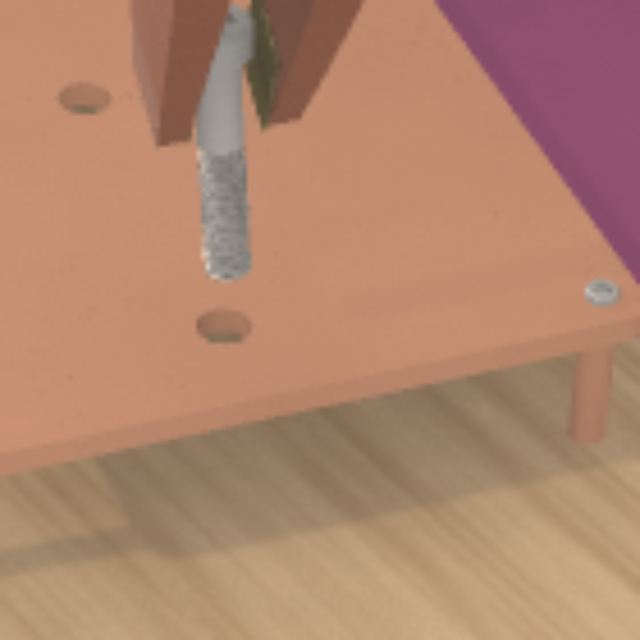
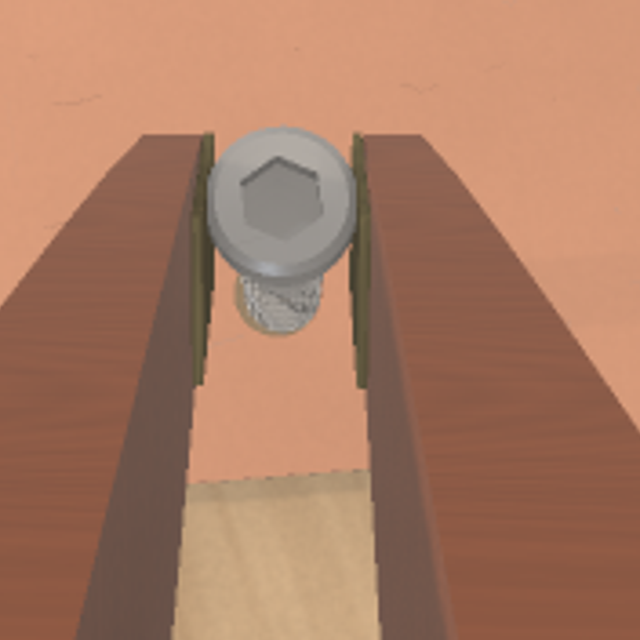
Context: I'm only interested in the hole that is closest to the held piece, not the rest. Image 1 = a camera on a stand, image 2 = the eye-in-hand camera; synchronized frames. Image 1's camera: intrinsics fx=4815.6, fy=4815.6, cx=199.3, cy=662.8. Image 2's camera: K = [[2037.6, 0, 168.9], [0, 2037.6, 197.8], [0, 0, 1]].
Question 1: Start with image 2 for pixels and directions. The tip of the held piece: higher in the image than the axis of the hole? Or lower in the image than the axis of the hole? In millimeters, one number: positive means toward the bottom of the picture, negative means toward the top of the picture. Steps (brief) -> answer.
Lower end at (282,295), hole at (277,293)
Gap along the axis ≈ 10.3 mm
Pushed straight in, it lands at (274,309)
Its miss has a component of 16.1 px toward the bottom of the picture
Scale that way ≈ 12.01 px/mm
Offset = 16.1 / 12.01 = 1.3 mm
Answer: 1.3
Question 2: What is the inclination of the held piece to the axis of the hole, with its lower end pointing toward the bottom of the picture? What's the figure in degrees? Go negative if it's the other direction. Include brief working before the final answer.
Lower end at (282,295)
30 mm back along its center line: (281,220)
If it were straight, that would be at (314,244)
The difference has a component of 24.1 px toward the top of the picture
At about 15.62 px/mm, that's 24.1 / 15.62 = 1.5 mm
Its tail end leans asin(1.5 / 30) = 3° that way, so its lower end points toward the bottom of the picture
Answer: 3
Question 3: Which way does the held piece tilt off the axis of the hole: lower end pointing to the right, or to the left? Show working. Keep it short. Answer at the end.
Lower end at (282,295)
30 mm back along its center line: (281,220)
If it were straight, that would be at (314,244)
The difference has a component of 32.4 px to the left
At about 15.76 px/mm, that's 32.4 / 15.76 = 2.1 mm
Its tail end leans asin(2.1 / 30) = 4° that way, so its lower end points to the right
Answer: Right
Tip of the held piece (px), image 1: (228,268)
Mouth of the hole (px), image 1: (224,326)
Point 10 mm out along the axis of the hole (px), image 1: (226,263)
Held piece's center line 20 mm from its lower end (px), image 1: (220,135)
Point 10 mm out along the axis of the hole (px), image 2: (285,279)
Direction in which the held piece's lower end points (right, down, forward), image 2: [0.06, 0.21, 0.98]
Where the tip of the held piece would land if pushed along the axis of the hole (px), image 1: (225,332)
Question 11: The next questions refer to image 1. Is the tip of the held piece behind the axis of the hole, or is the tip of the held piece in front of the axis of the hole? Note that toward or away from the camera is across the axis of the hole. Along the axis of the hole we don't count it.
In front
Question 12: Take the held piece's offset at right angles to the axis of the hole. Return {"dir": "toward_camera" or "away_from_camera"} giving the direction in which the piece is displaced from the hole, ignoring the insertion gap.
{"dir": "toward_camera"}
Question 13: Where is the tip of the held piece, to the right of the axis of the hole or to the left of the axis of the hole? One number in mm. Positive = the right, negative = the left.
0.2
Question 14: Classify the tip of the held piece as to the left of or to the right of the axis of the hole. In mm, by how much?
Right, 0.2 mm
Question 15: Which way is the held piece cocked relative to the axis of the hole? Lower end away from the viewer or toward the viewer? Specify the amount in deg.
Toward, 2 deg
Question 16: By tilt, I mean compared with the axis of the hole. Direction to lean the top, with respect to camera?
Toward the camera.
